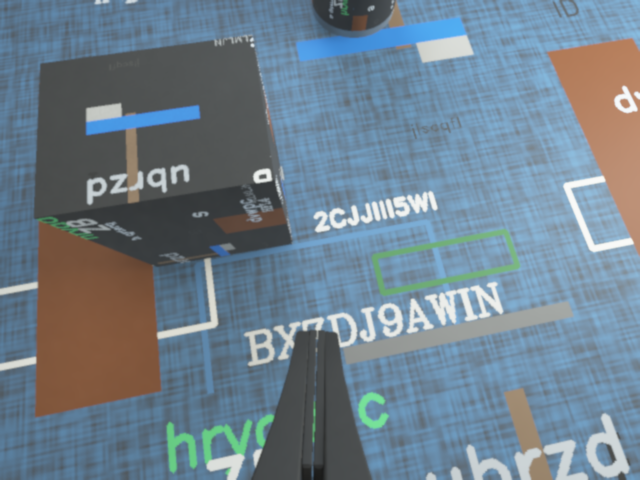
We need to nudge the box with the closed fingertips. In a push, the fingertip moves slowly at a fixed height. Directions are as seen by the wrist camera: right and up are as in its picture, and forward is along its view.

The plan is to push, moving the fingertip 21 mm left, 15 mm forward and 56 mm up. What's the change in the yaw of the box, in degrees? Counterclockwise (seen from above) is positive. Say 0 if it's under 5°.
15

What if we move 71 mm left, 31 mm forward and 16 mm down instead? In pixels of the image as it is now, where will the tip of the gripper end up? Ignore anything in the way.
[146, 356]
